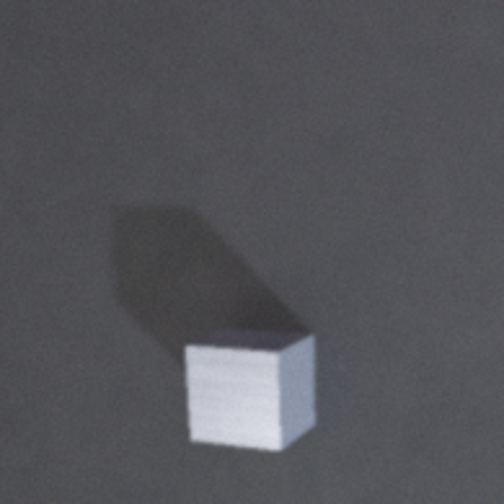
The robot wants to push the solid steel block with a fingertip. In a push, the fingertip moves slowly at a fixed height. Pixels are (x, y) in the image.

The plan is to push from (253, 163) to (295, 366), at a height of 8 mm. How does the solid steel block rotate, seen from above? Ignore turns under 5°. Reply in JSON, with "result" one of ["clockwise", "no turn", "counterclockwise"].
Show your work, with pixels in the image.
In the image, it goes mostly down.
The center of mass is at (252, 386).
The push's line passes right of the center of mass.
Pushing down, right of the center of mass, turns it clockwise.
Answer: {"result": "clockwise"}
